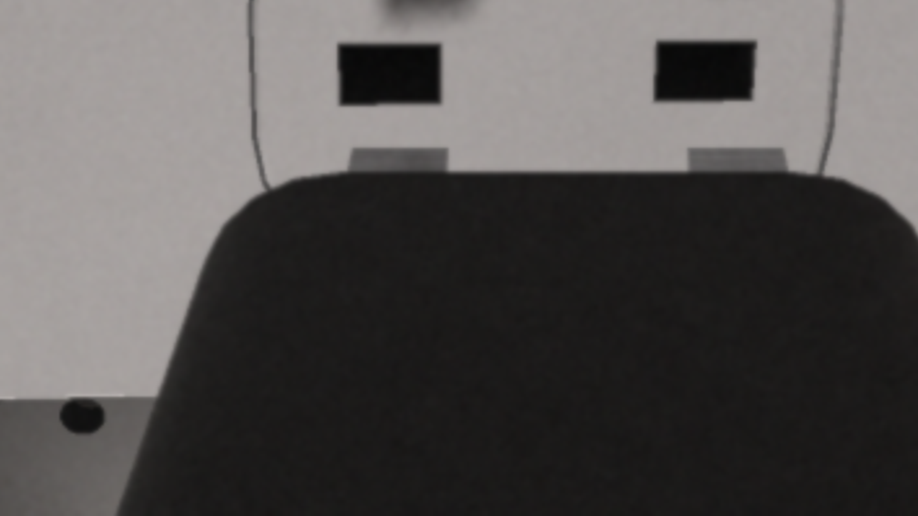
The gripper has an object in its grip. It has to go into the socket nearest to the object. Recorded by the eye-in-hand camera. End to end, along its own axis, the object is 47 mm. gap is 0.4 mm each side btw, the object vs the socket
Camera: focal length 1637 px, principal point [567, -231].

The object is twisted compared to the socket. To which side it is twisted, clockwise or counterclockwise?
Counterclockwise
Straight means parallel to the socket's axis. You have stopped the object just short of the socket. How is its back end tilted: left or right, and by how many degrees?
Left, 4°
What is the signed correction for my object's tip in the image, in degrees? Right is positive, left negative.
-4°
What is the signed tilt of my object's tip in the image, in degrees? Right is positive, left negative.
4°
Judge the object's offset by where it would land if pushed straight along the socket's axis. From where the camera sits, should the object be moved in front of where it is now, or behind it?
in front
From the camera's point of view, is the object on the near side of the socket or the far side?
The far side.
